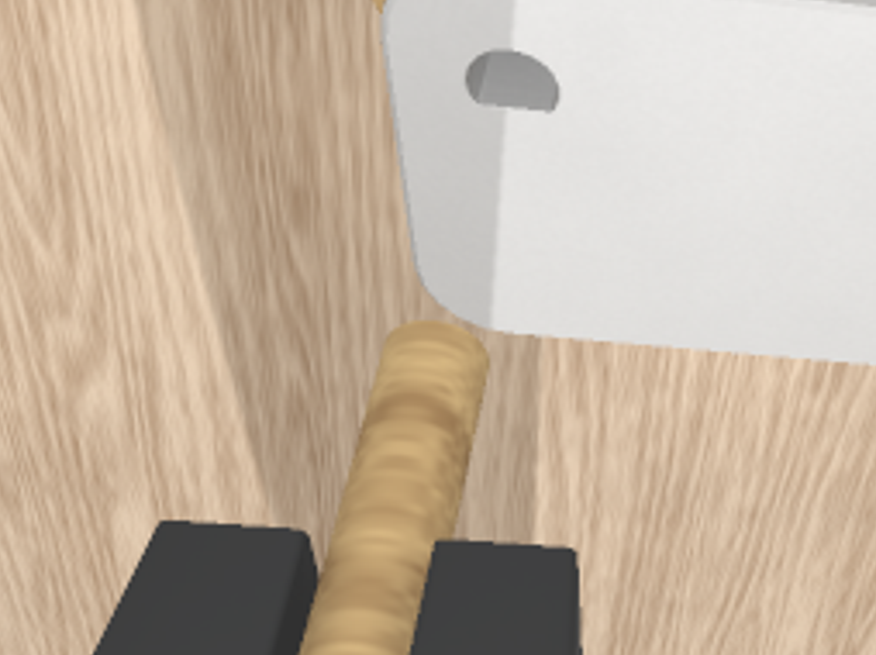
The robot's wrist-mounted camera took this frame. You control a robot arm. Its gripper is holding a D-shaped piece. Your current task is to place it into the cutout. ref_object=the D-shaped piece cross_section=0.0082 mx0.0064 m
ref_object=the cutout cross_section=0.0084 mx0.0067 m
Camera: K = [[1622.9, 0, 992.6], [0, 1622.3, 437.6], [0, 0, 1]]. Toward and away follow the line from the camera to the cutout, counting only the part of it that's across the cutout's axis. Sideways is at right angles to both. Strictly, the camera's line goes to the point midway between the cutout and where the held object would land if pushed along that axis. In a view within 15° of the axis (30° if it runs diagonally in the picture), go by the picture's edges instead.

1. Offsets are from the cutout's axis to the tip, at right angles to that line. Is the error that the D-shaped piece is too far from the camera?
Yes
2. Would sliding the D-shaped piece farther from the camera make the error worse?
Yes
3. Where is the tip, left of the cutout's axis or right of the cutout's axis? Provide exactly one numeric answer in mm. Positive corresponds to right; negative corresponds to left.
-1
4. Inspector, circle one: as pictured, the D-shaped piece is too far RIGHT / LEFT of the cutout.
Left
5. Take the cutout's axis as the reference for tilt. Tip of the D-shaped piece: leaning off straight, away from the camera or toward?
Away
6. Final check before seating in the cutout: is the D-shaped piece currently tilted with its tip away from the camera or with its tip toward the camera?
It is tilted with its tip 1.9° away from the camera.
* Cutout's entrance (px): (512, 88)
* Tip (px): (437, 356)
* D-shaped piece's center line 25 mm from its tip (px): (375, 611)
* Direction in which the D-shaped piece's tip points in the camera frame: [-0.05, -0.75, 0.66]
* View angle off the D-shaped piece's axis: 47.6°
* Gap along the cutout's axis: 33 mm
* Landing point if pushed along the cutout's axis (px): (501, 95)
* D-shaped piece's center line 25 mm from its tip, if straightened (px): (372, 618)
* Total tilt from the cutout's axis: 1.9°
